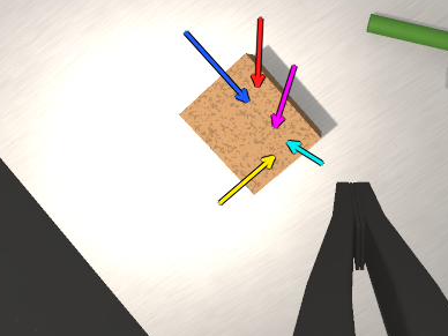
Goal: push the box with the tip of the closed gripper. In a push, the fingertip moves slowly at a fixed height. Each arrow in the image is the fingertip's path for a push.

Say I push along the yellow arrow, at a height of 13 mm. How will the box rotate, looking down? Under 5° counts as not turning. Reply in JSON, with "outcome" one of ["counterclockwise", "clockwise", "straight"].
{"outcome": "counterclockwise"}
